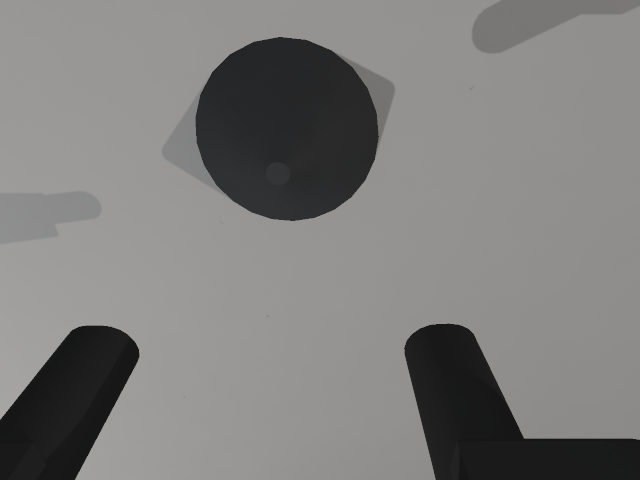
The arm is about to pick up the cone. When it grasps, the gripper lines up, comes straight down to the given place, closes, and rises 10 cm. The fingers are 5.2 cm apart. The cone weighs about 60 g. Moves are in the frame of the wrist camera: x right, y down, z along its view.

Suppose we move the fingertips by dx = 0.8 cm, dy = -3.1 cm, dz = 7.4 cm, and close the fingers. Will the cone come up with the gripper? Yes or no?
No
